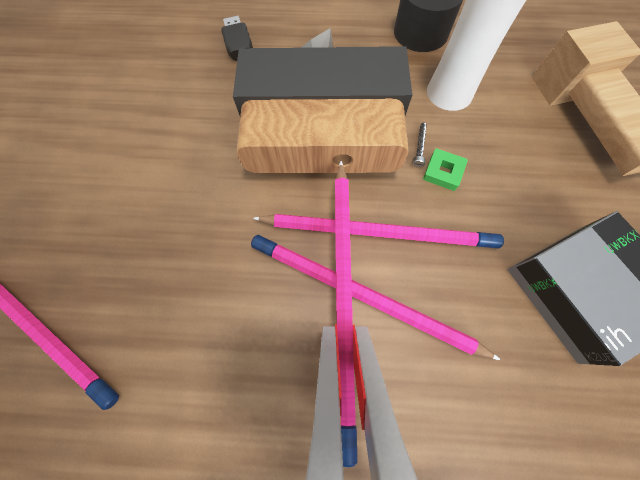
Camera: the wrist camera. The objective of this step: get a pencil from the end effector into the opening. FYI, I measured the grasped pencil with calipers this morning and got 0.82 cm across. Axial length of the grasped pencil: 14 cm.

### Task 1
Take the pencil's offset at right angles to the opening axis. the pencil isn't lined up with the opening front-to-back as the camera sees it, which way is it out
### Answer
forward, toward the camera
